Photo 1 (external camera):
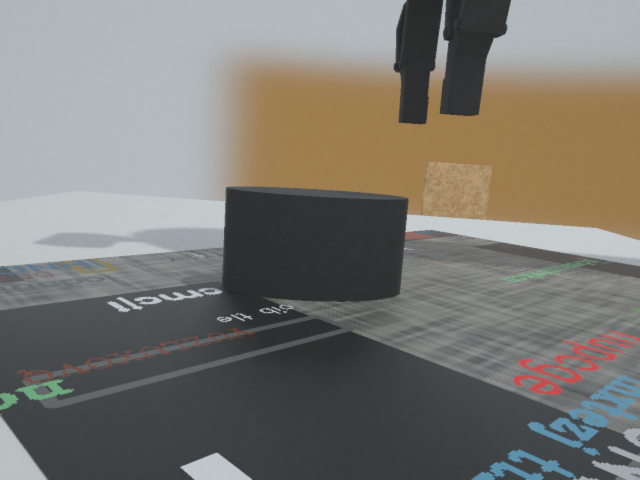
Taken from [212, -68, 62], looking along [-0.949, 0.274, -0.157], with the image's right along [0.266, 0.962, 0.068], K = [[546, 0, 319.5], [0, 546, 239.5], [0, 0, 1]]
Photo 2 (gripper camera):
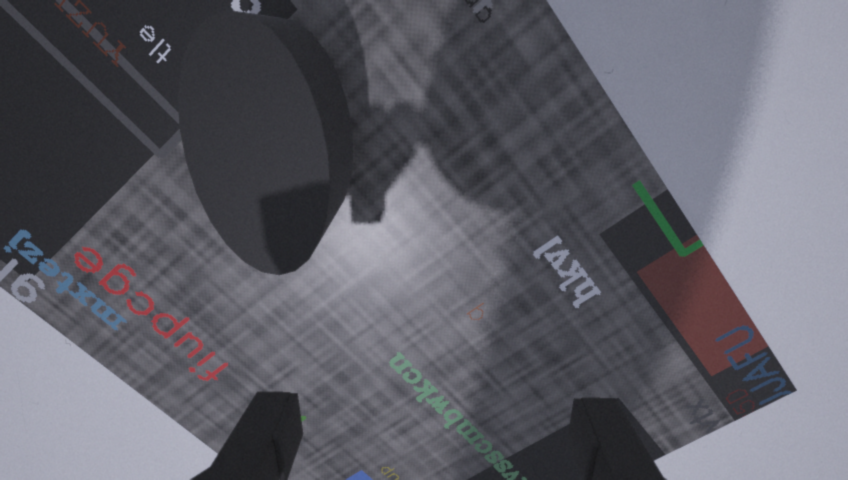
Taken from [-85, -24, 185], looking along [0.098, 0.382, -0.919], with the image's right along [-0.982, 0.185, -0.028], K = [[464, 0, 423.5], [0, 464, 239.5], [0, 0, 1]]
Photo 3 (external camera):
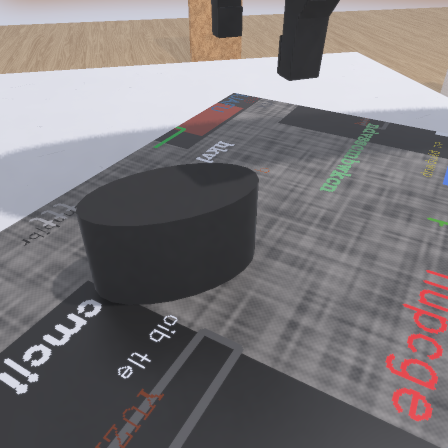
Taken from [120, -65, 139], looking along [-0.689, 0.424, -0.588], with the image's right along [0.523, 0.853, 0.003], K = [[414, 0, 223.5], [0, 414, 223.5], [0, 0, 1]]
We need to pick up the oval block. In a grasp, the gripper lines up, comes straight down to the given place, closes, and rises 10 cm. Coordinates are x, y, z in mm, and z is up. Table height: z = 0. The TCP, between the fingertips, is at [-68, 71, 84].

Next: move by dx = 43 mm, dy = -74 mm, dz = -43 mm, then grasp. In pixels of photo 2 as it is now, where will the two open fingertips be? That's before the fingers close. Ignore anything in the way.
[141, 152] and [379, 153]

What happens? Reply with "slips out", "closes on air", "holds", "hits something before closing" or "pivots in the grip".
holds
